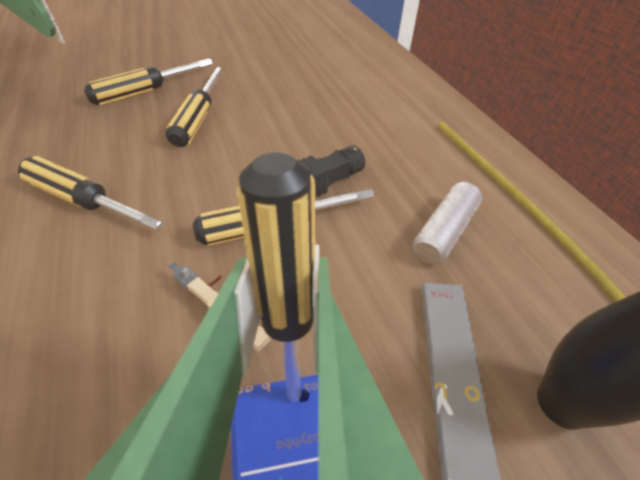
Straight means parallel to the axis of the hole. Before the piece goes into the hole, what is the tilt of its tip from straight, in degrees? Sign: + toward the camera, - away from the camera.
+7°
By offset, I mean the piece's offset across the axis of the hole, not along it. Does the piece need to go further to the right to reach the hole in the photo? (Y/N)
Y
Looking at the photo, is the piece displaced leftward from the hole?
Yes
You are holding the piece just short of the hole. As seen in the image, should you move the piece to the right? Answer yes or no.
Yes
